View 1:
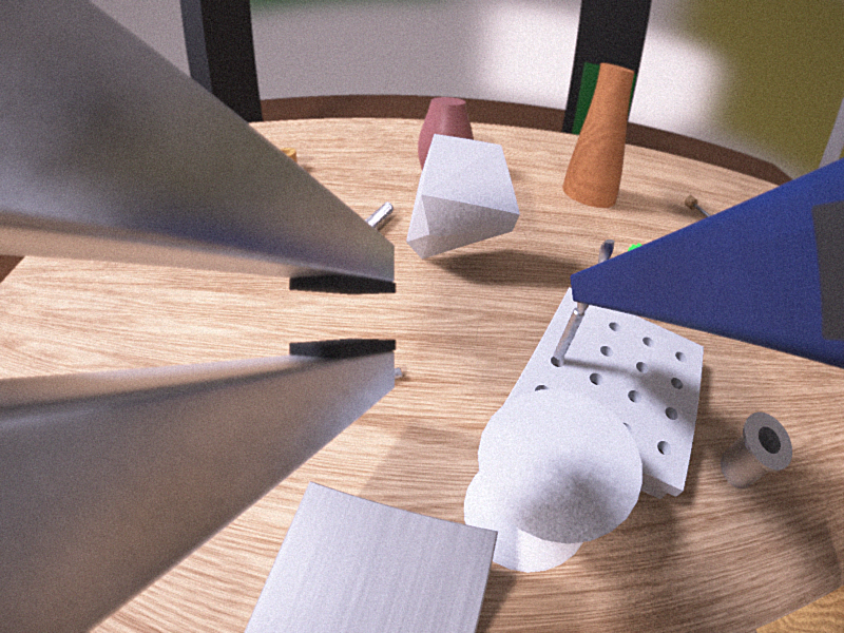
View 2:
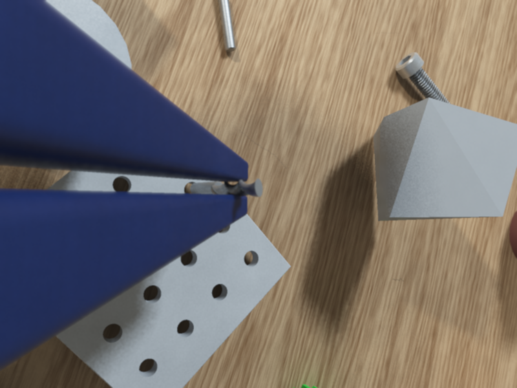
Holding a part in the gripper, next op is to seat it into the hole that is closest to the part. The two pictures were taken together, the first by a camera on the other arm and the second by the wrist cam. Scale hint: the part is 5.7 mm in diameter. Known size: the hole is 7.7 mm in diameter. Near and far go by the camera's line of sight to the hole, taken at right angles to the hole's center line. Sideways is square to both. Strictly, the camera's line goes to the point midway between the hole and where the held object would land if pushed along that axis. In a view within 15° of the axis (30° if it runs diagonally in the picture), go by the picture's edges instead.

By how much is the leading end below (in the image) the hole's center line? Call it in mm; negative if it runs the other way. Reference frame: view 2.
-0.1
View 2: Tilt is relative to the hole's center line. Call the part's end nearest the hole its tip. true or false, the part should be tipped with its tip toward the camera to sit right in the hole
true
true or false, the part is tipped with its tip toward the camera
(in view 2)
false
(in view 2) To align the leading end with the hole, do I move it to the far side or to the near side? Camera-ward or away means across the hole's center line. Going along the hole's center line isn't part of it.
near side
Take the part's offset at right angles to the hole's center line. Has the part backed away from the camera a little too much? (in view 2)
Yes
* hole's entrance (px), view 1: (557, 361)
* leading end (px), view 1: (558, 356)
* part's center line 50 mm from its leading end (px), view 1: (594, 276)
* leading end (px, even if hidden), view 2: (196, 188)
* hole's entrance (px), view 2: (192, 190)
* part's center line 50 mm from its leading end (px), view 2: (237, 188)
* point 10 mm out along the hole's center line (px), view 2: (198, 188)
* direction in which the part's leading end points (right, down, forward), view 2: [-0.41, -0.01, 0.91]
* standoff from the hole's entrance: 3.4 mm
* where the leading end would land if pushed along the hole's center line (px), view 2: (193, 189)
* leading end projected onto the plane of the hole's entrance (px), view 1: (556, 360)
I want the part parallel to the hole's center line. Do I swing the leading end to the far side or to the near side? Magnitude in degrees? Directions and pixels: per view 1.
far side, 2°
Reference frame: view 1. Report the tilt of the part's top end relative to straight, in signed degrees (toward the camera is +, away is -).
-2°
